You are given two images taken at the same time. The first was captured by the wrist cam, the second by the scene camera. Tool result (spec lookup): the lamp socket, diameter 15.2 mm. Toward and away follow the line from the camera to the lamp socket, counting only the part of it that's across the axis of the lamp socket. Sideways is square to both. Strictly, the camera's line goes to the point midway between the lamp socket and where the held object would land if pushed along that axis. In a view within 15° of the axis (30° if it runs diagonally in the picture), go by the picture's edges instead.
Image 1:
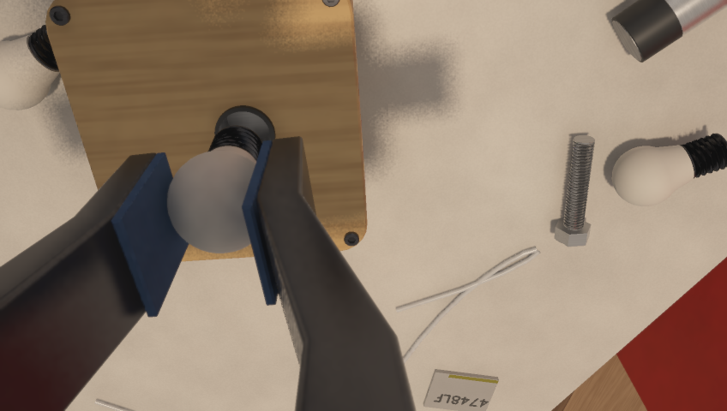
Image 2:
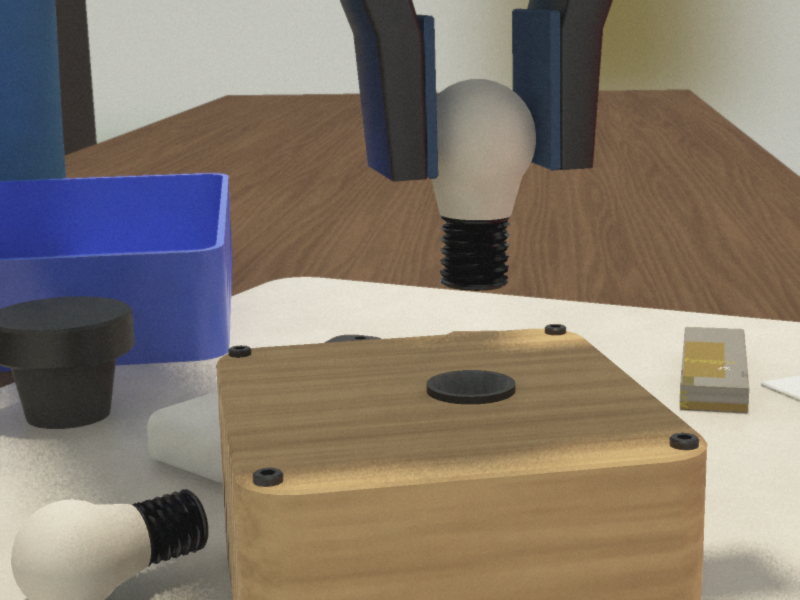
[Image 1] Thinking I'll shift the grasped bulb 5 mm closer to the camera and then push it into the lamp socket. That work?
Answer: Not yet. That move goes the wrong way. Move the grasped bulb 5 mm farther from the camera. Then push it straight in.
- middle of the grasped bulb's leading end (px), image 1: (238, 148)
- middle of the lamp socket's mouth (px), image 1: (244, 135)
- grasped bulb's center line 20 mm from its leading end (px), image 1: (226, 183)
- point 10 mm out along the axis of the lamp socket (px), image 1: (239, 149)
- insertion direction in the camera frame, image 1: [-0.02, -0.50, 0.87]
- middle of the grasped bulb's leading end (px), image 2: (473, 283)
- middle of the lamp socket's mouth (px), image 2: (470, 382)
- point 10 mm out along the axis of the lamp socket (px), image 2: (470, 334)
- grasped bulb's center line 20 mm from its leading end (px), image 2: (476, 183)
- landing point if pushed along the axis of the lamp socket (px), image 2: (474, 375)
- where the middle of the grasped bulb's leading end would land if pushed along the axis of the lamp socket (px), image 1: (248, 121)
